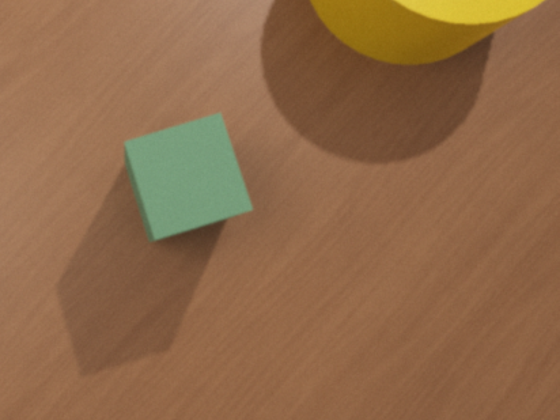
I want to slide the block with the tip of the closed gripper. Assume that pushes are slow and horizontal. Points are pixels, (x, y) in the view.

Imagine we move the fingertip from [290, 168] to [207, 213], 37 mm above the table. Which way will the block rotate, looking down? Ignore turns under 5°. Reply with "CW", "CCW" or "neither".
CW
